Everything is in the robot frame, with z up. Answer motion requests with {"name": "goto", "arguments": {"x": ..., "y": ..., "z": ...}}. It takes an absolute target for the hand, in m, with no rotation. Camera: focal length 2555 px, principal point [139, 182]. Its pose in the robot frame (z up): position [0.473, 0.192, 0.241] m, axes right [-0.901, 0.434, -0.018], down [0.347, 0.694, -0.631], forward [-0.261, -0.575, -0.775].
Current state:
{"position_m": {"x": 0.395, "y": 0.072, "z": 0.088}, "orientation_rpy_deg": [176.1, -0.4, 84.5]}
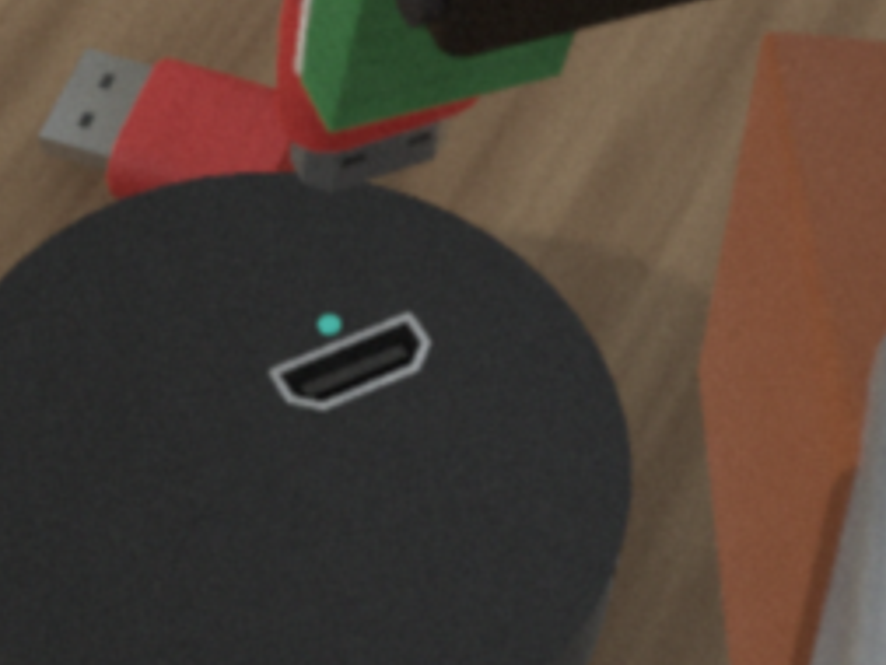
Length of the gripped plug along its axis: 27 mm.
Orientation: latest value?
[176.1, -0.4, 84.5]
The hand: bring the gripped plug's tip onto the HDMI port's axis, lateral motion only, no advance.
{"name": "goto", "arguments": {"x": 0.395, "y": 0.072, "z": 0.088}}
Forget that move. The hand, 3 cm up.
{"name": "goto", "arguments": {"x": 0.395, "y": 0.072, "z": 0.118}}
